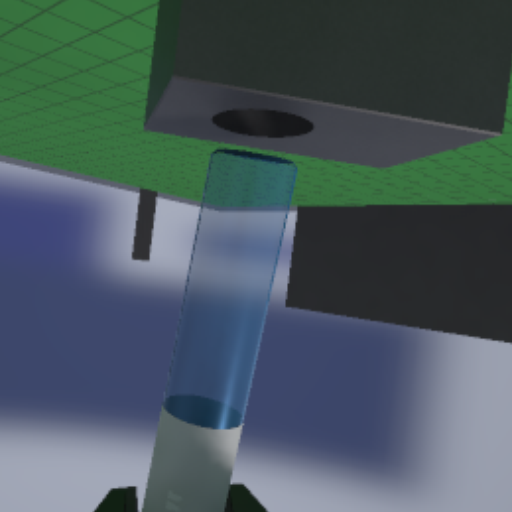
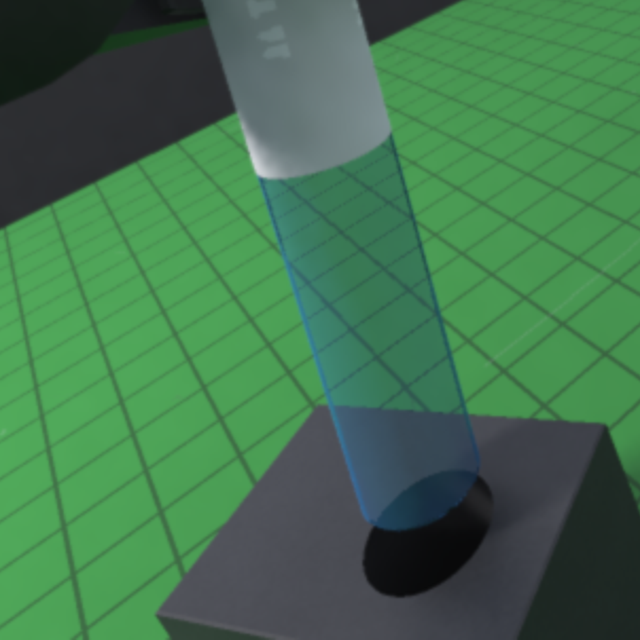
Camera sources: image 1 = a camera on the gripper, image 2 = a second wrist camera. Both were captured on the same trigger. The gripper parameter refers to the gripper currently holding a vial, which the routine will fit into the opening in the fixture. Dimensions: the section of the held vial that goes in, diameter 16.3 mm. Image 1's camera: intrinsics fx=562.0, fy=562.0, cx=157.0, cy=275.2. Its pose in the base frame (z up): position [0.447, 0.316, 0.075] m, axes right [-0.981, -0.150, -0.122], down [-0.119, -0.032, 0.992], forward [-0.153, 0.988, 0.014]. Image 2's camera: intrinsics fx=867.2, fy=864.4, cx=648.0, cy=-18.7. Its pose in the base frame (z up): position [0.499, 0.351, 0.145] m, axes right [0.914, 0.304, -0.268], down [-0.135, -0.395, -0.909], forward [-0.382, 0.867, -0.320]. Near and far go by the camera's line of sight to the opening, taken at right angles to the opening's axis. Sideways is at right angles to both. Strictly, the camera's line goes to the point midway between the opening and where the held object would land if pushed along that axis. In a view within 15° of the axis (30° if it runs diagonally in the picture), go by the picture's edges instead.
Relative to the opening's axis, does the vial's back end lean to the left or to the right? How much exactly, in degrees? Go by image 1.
left, 4°

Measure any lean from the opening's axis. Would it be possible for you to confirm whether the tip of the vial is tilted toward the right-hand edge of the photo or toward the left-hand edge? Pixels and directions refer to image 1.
It is tilted toward the right-hand edge.

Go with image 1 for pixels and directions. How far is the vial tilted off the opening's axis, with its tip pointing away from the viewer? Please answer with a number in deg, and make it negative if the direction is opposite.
-7

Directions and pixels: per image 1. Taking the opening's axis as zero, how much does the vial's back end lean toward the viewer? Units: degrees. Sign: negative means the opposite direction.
-7

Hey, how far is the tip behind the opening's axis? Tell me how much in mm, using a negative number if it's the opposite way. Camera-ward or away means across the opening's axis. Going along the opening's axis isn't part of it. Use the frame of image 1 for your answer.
2.2
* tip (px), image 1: (254, 156)
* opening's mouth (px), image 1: (262, 124)
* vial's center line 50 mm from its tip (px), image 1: (203, 407)
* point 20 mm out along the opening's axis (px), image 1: (248, 232)
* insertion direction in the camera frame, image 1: [0.12, -0.99, -0.01]
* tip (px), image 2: (422, 485)
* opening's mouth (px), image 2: (428, 529)
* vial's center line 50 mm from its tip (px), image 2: (326, 153)
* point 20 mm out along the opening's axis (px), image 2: (375, 420)
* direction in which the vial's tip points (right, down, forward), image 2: [0.19, 0.96, 0.21]
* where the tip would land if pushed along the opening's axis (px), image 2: (436, 513)
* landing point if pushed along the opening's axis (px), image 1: (258, 127)

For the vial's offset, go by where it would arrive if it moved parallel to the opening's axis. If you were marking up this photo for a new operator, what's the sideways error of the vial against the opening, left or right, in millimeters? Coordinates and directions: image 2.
Right, 1.7 mm
